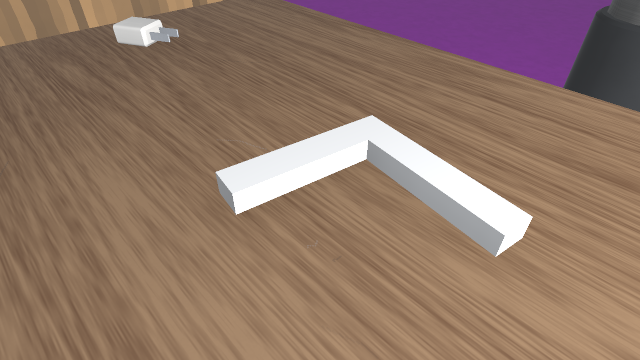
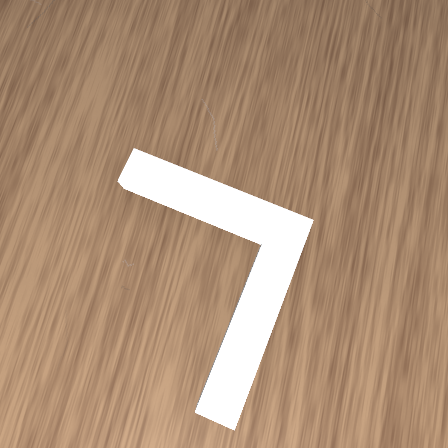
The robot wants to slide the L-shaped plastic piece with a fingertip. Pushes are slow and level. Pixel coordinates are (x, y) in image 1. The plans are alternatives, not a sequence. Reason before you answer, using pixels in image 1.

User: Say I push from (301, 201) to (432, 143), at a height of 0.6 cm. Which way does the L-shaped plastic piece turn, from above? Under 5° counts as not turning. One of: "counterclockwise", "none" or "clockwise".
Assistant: Center of mass: (367, 170)
Looking along the push, its line passes 0.1 cm right of the center of mass.
That leaves almost no lever to turn it.
Answer: none

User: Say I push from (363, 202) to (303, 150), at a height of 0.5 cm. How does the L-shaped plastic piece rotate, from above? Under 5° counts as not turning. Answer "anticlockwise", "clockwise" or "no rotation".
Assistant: Center of mass: (367, 170)
Looking along the push, its line passes 1.6 cm left of the center of mass.
Pushing on the left turns it clockwise.
Answer: clockwise
